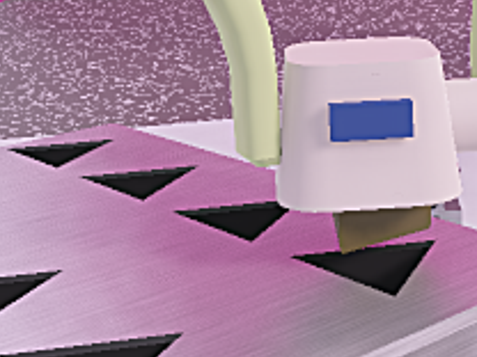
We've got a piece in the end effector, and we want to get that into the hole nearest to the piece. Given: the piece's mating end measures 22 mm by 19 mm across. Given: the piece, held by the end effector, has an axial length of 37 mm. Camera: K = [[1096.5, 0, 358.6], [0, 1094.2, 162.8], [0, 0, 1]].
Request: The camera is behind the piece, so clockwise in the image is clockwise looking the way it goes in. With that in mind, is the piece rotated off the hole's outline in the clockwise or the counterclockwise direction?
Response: It's rotated off in the clockwise direction.
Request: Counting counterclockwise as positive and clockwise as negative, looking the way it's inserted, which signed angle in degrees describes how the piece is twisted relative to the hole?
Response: -37°
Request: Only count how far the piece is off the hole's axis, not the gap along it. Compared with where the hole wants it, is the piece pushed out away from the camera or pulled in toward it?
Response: Pushed out
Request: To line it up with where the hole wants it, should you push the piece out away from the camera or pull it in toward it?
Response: Pull in
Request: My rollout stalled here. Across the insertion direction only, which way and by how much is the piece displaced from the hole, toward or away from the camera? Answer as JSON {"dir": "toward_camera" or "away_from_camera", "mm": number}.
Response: {"dir": "away_from_camera", "mm": 6.3}
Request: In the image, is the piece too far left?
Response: Yes
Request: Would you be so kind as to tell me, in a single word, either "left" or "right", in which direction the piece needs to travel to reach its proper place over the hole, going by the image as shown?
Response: right
